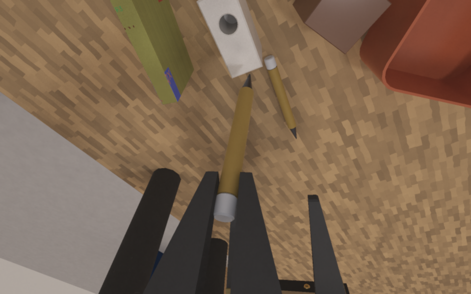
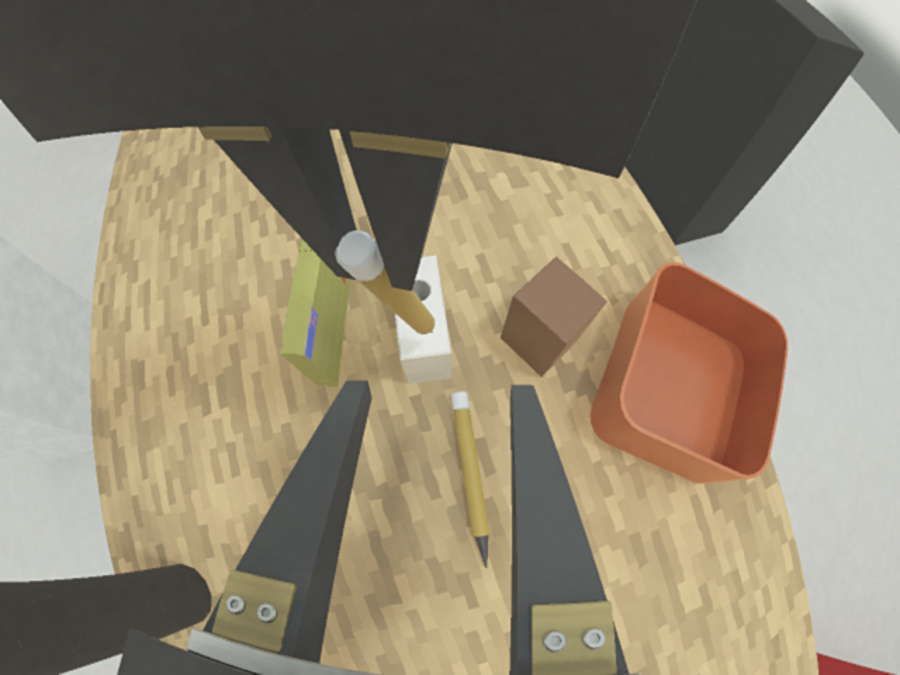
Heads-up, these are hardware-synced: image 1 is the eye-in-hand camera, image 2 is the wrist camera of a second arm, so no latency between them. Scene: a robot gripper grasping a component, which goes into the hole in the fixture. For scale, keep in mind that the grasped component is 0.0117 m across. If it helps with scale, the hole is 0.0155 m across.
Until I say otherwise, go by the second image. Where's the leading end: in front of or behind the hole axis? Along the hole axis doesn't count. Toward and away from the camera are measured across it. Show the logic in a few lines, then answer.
The second image: leading end at (432, 332), hole at (418, 290)
The first image: leading end at (249, 74), hole at (228, 24)
Let g be the gap along the axis, d the offset away from the second image's camera, and s the offset to the right in the second image
s ≈ 4.5 mm
In the second image it looks -24.0 mm out along the axis: 0.45 g + 0.89 d - 0.02 s = -24.0
In the first image it looks 27.1 mm out along the axis: 0.25 g - 0.66 d - 0.71 s = 27.1
Solving: g = 21.5 mm, d = -37.7 mm
=> in front
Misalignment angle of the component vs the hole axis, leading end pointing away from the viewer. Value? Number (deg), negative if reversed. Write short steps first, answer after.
Leading end at (432, 332)
50 mm back along its center line: (412, 310)
If it were straight, that would be at (427, 291)
The difference has a component of 15.6 px toward the viewer
At about 2.04 px/mm, that's 15.6 / 2.04 = 7.6 mm
Its rear end leans asin(7.6 / 50) = 9° that way, so its leading end points away from the viewer
=> 9
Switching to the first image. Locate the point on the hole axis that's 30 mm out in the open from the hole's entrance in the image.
(224, 35)
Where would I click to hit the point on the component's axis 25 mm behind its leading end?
(246, 93)
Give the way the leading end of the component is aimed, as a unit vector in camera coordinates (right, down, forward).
[0.15, -0.79, 0.60]
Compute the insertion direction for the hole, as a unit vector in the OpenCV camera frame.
[0.07, -0.65, 0.75]
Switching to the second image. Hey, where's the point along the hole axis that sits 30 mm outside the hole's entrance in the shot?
(414, 266)
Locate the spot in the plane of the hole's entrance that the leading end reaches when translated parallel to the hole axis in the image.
(433, 344)
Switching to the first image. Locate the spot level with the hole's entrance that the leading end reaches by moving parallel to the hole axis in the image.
(250, 64)
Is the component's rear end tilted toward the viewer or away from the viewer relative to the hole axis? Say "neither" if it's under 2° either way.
away
